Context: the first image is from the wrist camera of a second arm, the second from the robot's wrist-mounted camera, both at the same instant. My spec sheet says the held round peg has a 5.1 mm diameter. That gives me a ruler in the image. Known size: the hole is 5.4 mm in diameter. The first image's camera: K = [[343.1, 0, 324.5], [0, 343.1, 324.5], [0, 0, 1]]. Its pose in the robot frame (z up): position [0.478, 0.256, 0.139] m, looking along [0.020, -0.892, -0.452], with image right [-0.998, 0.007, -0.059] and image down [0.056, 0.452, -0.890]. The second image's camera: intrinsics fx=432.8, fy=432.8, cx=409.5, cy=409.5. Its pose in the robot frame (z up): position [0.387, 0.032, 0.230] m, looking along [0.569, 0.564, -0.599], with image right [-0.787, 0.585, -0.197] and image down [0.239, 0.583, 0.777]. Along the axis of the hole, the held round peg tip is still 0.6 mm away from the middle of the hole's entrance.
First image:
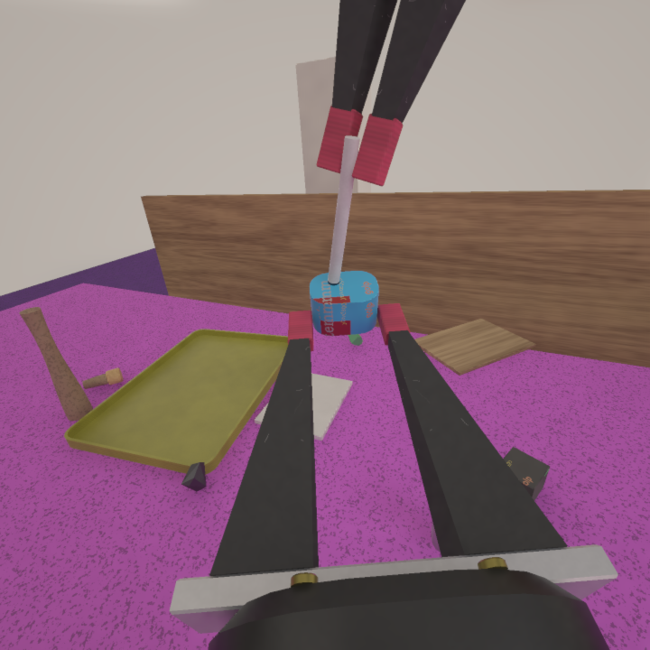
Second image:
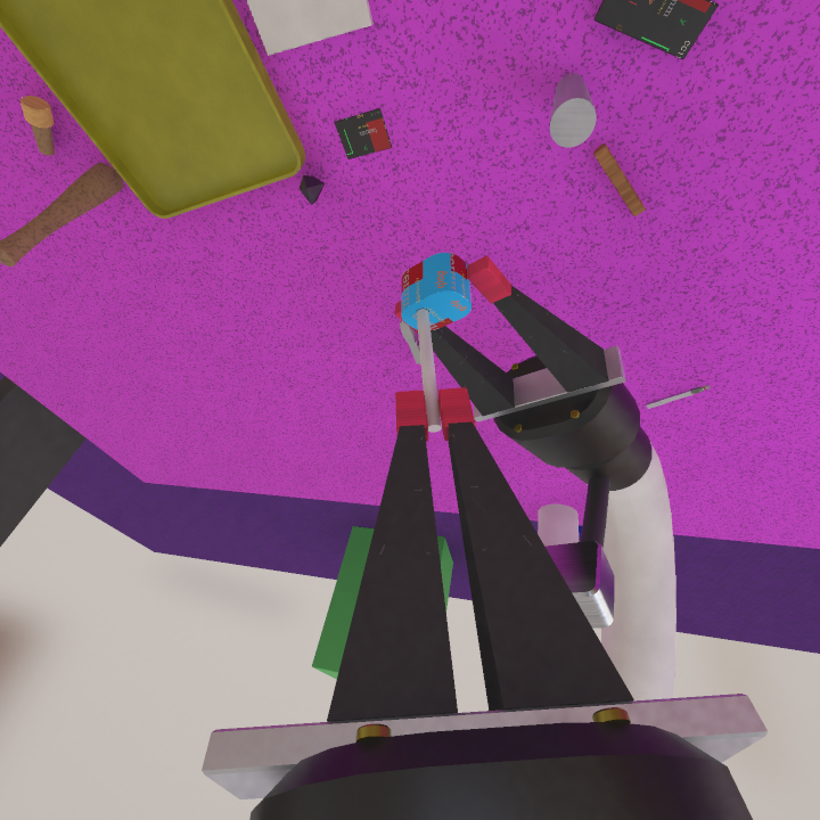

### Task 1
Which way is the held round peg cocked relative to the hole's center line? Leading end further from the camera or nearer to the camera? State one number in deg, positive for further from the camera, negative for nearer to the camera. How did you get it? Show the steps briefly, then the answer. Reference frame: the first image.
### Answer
If it were straight, the held round peg would be seen about 52° from end-on
It's seen about 58° from end-on
Its tail end leans 58 - 52 = 6° further from the camera, so its leading end points nearer to the camera
Answer: -6
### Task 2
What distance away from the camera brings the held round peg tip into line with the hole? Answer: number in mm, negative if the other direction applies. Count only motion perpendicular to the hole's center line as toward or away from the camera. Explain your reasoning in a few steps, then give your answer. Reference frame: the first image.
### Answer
The first image: leading end at (333, 280), hole at (333, 281)
The second image: leading end at (422, 313), hole at (422, 312)
Let g be the gap along the axis, d the offset away from the first image's camera, and s the offset to the right in the first image
s ≈ -0.1 mm
In the first image it looks 0.6 mm out along the axis: 0.78 g + 0.62 d = 0.6
In the second image it looks 0.5 mm out along the axis: 0.82 g - 0.47 d - 0.33 s = 0.5
Solving: g = 0.7 mm, d = 0.1 mm
Answer: -0.1
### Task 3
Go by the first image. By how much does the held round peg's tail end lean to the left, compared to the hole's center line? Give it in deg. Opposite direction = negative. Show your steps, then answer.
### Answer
Leading end at (333, 280)
50 mm back along its center line: (349, 157)
If it were straight, that would be at (328, 161)
The difference has a component of 22.2 px to the right
At about 2.95 px/mm, that's 22.2 / 2.95 = 7.5 mm
Its tail end leans asin(7.5 / 50) = 9° that way, so its leading end points to the left
Answer: -9
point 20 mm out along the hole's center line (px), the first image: (332, 242)
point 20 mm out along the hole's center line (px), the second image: (423, 353)
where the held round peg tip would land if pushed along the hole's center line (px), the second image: (422, 312)
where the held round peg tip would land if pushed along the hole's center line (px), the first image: (333, 281)
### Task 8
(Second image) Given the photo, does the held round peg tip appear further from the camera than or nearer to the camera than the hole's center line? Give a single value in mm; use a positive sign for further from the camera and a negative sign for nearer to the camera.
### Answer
-0.1
